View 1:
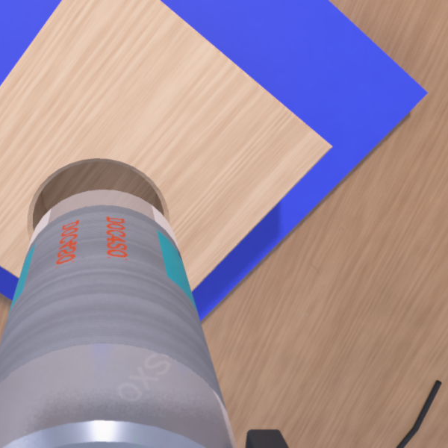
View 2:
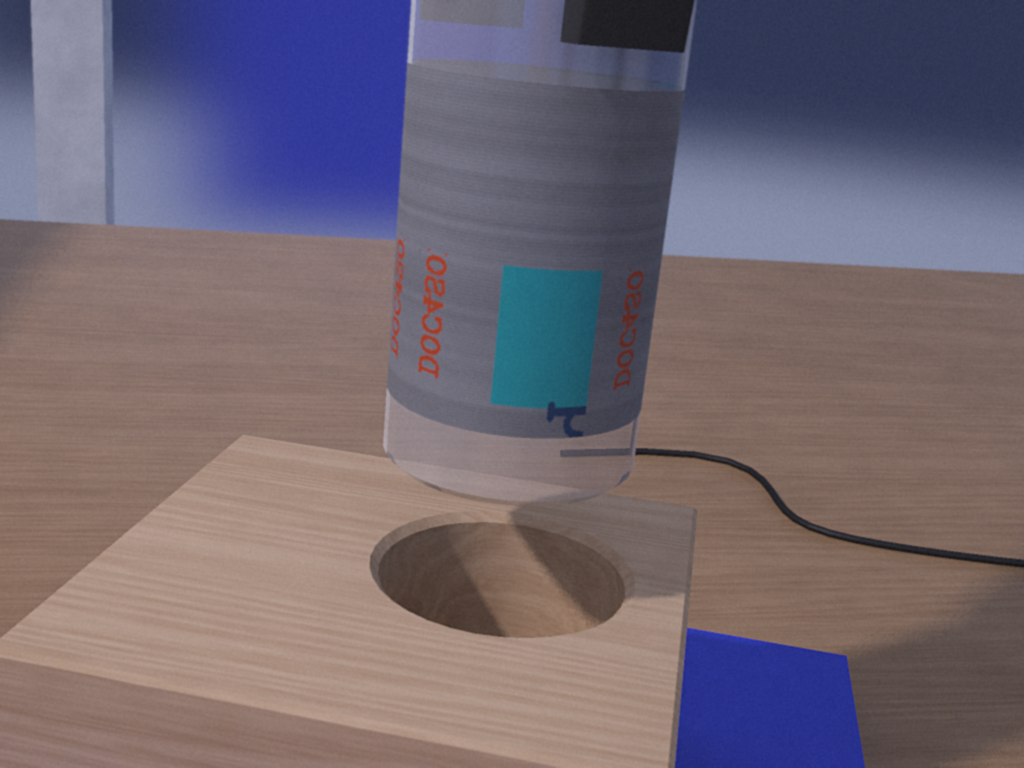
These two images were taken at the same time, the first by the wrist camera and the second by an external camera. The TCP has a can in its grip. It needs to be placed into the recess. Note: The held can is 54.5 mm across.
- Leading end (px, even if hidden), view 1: [103, 256]
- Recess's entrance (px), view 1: [98, 226]
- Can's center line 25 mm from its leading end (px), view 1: [103, 295]
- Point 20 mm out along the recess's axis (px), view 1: [97, 249]
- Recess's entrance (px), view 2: [502, 568]
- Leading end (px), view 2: [507, 457]
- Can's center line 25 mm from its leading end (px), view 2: [518, 348]
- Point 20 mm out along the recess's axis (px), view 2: [511, 486]
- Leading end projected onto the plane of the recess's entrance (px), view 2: [497, 563]
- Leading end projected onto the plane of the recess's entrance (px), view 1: [103, 225]
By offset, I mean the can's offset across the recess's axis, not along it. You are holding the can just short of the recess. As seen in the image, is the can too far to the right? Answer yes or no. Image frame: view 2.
No
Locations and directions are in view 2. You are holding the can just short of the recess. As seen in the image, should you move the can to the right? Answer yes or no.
Yes
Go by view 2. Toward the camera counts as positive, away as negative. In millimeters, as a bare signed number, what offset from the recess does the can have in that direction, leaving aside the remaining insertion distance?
-1.6
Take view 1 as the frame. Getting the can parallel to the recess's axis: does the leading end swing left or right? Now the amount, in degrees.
0°
